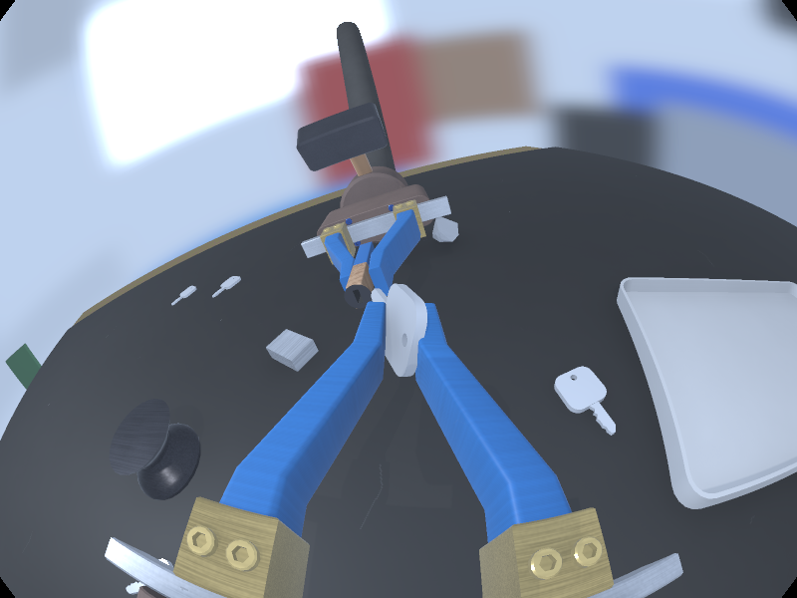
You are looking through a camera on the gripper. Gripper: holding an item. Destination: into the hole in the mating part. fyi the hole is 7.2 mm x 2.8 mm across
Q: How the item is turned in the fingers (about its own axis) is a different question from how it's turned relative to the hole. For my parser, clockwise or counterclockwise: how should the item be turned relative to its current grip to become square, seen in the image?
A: counterclockwise
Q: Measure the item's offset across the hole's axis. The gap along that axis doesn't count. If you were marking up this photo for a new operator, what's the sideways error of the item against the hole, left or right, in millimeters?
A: Right, 6 mm
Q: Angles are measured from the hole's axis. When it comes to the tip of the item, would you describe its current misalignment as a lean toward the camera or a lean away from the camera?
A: Away
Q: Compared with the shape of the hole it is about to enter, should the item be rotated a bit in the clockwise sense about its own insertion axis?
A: No
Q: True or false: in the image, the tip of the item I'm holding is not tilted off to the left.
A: False
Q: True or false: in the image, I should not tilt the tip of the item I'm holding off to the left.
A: True
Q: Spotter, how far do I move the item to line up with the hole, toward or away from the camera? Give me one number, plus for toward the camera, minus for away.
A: -8 mm
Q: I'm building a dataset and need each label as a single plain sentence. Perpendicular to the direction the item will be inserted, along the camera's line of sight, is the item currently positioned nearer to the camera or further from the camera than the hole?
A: It is positioned nearer to the camera.
